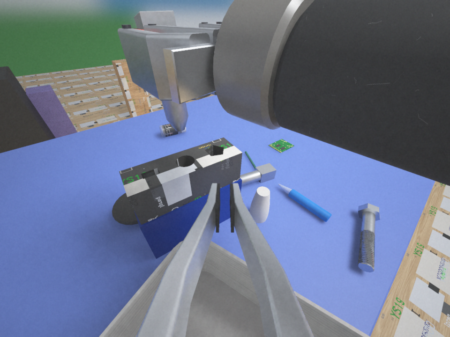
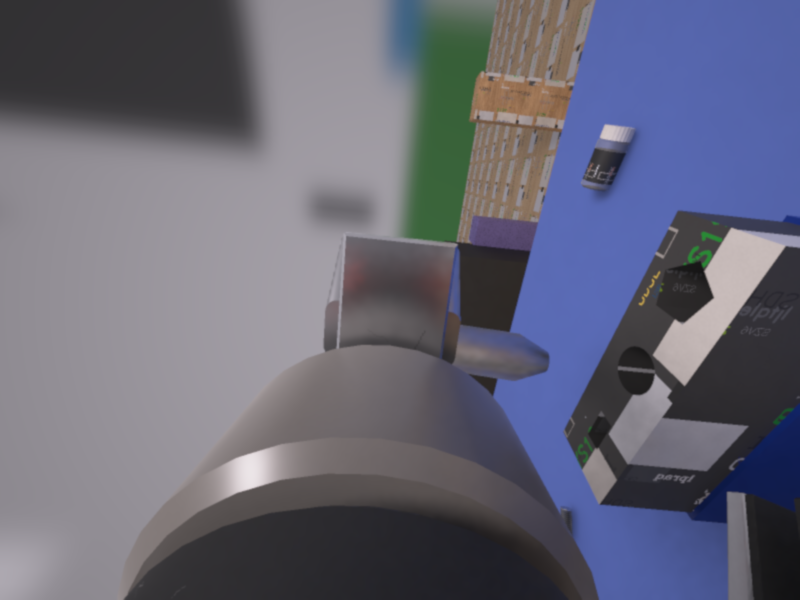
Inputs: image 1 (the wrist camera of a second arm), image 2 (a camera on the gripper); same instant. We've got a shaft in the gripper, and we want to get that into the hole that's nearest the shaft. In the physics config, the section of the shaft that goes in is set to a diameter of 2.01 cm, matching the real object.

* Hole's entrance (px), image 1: [185, 161]
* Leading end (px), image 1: [180, 129]
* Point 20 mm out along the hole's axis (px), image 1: [182, 145]
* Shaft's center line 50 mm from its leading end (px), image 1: [166, 70]
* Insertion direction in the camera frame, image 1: [-0.02, 0.76, 0.65]
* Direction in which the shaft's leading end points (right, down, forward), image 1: [0.08, 0.82, 0.57]
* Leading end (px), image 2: [545, 361]
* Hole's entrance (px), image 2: [634, 370]
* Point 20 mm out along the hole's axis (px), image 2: [588, 365]
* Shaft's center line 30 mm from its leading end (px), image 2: [473, 350]
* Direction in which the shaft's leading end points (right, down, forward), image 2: [0.98, 0.14, -0.11]
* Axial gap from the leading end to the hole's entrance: 38.4 mm
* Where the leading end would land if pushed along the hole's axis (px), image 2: [635, 370]
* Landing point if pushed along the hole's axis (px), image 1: [185, 161]
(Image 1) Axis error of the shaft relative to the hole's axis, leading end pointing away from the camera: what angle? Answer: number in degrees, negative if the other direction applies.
-7
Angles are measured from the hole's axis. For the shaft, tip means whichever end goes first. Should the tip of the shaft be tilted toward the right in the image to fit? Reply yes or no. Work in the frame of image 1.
no
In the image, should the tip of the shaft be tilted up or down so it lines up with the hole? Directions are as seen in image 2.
up
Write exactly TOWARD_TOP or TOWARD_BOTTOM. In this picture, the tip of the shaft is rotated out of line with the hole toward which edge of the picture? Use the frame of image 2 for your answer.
TOWARD_BOTTOM
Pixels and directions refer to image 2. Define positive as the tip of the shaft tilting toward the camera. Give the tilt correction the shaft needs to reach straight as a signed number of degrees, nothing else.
-7
